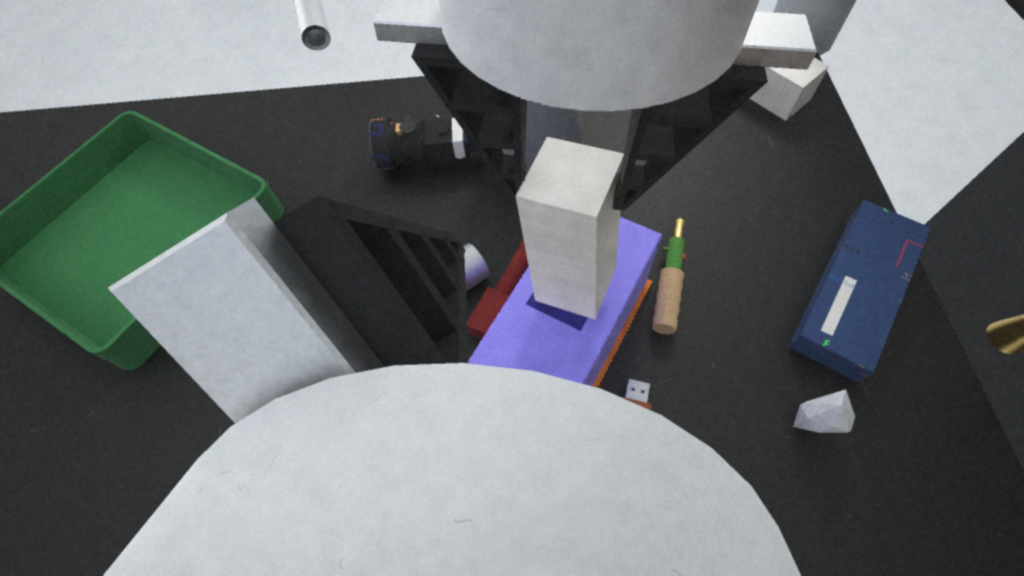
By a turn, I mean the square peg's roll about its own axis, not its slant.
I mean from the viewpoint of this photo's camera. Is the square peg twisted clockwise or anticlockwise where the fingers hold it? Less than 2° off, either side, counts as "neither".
Clockwise
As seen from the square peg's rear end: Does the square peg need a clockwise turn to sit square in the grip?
No
